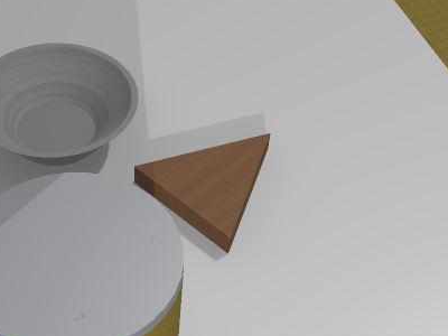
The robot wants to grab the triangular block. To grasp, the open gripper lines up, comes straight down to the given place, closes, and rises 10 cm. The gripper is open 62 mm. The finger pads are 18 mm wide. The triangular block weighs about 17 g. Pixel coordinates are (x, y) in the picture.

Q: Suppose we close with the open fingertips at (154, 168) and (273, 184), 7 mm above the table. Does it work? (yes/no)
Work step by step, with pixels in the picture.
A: Way in: a finger hits the triangular block at (152, 173).
Answer: no
